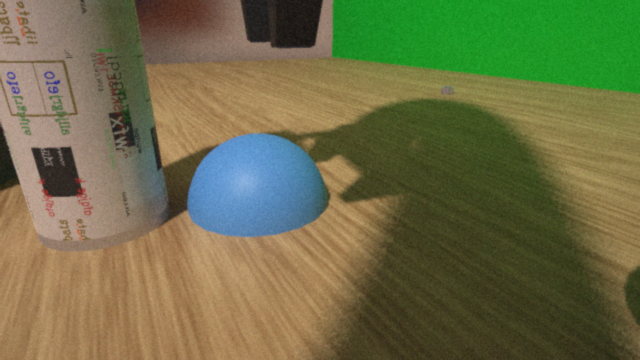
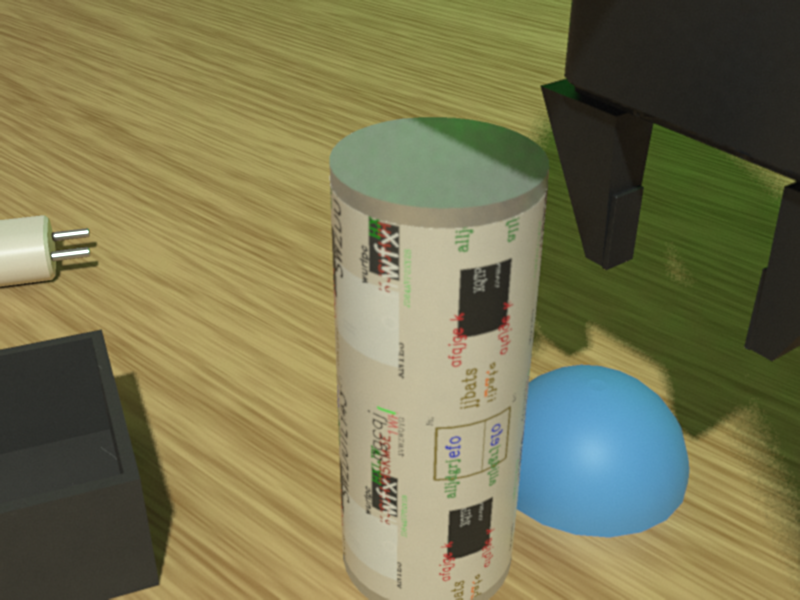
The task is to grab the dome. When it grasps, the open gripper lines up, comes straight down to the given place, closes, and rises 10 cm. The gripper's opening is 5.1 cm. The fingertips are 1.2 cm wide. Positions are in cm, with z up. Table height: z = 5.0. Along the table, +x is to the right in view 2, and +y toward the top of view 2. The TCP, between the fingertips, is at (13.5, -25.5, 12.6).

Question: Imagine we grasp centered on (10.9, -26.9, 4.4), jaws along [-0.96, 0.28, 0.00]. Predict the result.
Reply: A finger hits the can on the way in.
